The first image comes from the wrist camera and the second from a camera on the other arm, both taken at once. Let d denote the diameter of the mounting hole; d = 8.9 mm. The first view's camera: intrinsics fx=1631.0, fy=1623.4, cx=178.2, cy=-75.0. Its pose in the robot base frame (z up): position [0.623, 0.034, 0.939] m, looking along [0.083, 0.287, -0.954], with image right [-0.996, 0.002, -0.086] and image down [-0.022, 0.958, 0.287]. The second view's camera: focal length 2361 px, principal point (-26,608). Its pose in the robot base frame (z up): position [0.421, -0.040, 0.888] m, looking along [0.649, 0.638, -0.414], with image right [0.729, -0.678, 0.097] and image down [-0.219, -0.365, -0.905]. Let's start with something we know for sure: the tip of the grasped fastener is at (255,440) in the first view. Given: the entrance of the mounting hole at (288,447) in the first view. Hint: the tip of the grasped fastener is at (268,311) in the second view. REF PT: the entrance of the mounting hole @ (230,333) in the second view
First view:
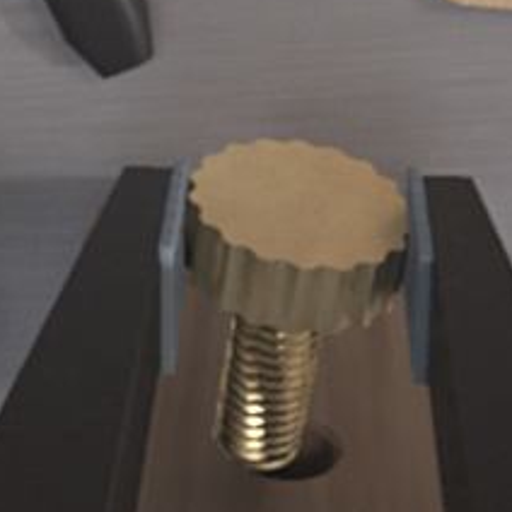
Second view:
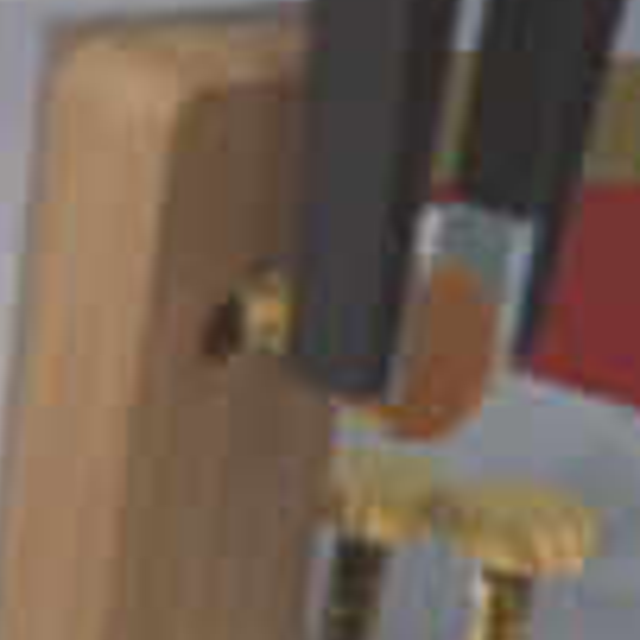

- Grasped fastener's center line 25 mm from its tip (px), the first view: (299,212)
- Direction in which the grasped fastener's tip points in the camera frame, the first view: [-0.13, 0.90, 0.41]
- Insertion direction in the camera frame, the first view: [0.00, 0.96, 0.29]
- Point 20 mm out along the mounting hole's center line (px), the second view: (367,387)
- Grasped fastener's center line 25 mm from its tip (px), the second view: (427,354)
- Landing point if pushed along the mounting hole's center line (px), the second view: (251,304)
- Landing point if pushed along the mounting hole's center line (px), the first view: (254,465)
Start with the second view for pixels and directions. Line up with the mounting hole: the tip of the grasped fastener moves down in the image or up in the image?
Down
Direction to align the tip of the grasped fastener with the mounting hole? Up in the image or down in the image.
Down
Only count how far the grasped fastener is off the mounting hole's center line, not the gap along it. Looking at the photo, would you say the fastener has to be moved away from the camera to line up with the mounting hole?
No
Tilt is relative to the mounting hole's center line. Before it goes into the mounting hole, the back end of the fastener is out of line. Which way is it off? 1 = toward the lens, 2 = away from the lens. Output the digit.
1
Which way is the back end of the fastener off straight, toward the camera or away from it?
Toward the camera, by 10°.
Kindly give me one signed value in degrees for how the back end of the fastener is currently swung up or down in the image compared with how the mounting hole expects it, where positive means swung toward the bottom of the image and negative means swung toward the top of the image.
-4°
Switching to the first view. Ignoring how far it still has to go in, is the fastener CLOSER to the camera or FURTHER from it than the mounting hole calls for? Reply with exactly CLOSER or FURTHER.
CLOSER
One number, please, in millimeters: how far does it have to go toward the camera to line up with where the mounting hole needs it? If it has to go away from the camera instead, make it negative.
-3.0 mm
